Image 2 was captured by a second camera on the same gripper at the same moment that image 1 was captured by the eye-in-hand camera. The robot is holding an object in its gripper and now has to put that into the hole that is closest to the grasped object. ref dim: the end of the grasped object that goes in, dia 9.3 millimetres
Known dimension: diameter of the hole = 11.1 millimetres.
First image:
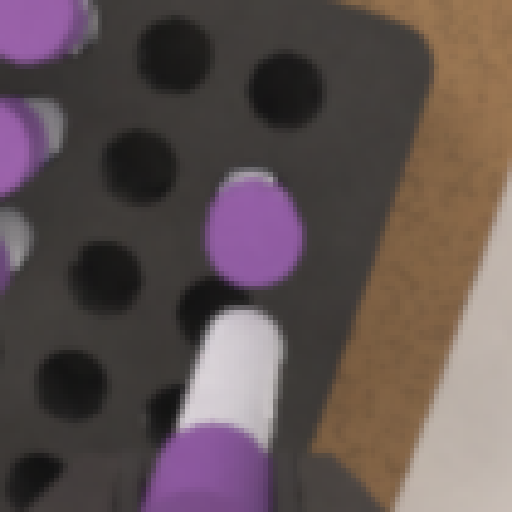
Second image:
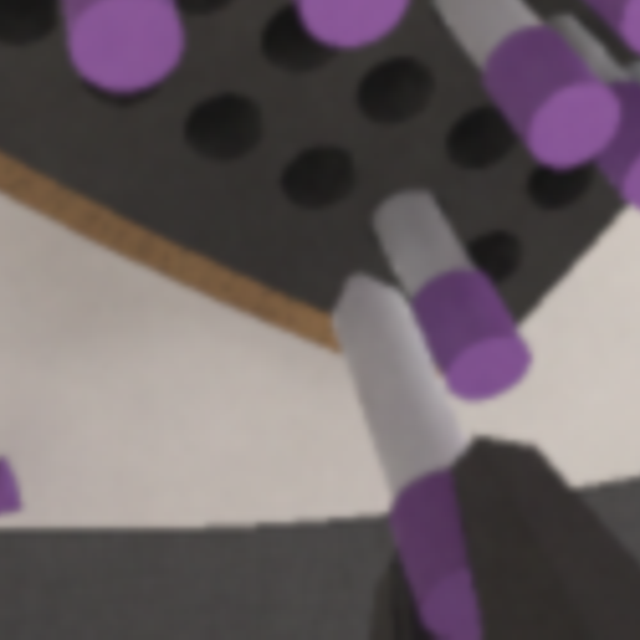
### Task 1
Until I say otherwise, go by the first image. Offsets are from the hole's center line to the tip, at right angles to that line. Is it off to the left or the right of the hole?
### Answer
right
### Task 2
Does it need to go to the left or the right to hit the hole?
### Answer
left
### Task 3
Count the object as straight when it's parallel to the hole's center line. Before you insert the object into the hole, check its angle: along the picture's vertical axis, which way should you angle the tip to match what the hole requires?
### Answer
Down
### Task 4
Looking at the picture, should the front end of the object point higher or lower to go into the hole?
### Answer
lower
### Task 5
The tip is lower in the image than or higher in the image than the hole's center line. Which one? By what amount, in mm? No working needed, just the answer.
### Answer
higher, 2 mm
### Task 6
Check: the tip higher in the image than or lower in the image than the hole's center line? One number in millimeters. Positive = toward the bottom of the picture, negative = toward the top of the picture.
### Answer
-2
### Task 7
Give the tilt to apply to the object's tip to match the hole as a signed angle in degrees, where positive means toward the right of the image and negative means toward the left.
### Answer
-4°
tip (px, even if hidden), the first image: (247, 324)
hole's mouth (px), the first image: (214, 314)
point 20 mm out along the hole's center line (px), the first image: (212, 345)
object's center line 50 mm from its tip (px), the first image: (211, 493)
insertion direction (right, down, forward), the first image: [0.02, -0.04, 1.00]
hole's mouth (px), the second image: (319, 177)
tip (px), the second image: (357, 281)
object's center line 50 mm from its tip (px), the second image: (453, 529)
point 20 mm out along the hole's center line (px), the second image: (358, 261)
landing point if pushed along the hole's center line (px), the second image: (323, 205)
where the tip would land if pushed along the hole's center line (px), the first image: (246, 298)
